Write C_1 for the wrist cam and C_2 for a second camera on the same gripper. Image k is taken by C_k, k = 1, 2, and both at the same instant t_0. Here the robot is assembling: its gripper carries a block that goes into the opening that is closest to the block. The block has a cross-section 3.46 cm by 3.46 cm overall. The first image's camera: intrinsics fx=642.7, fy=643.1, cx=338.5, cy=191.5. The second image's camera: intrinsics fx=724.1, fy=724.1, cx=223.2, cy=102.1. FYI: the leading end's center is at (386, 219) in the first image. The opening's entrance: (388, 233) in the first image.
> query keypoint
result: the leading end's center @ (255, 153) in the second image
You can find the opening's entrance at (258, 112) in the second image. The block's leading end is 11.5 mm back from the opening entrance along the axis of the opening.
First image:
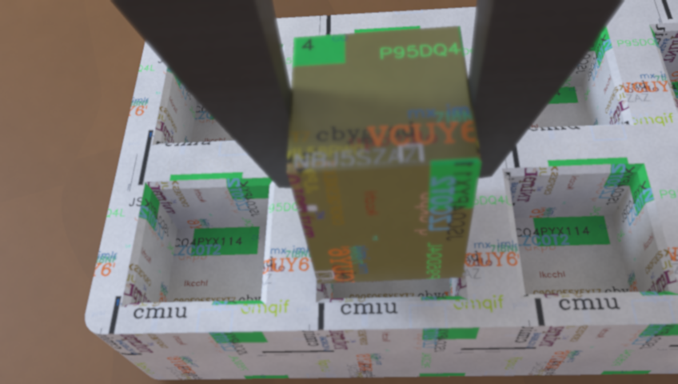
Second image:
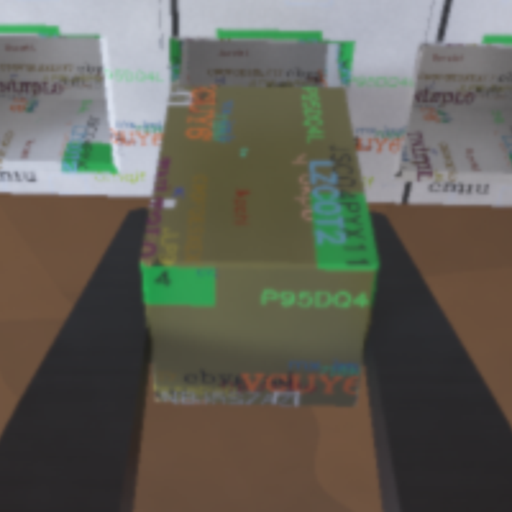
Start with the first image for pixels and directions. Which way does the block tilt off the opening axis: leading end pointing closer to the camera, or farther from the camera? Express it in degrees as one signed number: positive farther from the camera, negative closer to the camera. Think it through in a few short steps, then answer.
If it were straight, the block would be seen about 28° from end-on
It's seen about 31° from end-on
Its back end leans 31 - 28 = 3° farther from the camera, so its leading end points closer to the camera
=> -3
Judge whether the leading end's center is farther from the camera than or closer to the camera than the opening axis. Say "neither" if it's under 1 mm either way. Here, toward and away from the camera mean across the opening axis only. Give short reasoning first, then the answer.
The first image: leading end at (386, 219), opening at (388, 233)
The second image: leading end at (255, 153), opening at (258, 112)
Let g be the gap along the axis, d the offset away from the first image's camera, and s the offset to the right in the first image
s ≈ -0.6 mm
In the first image it looks 3.5 mm out along the axis: 0.45 g + 0.89 d = 3.5
In the second image it looks 8.5 mm out along the axis: 0.61 g - 0.79 d + 0.03 s = 8.5
Solving: g = 11.5 mm, d = -1.9 mm
=> closer
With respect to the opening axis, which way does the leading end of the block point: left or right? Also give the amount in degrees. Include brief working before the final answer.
Leading end at (386, 219)
30 mm back along its center line: (382, 149)
If it were straight, that would be at (382, 153)
The difference has a component of 0.2 px left
At about 4.66 px/mm, that's 0.2 / 4.66 = 0.0 mm
Its back end leans asin(0.0 / 30) = 0° that way
=> 0°
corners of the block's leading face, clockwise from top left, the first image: (321, 169), (445, 162), (459, 276), (320, 282)
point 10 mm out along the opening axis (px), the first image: (388, 215)
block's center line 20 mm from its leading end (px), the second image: (256, 218)
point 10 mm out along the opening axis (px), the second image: (258, 141)
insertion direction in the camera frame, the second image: [0.03, -0.60, 0.80]
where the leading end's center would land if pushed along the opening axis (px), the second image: (255, 119)
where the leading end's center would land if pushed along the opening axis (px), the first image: (387, 239)
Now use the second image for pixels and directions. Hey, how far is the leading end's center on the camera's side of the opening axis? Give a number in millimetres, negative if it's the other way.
-1.9
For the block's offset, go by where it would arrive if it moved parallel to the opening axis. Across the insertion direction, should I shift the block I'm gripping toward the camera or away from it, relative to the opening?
I should shift it toward the camera.
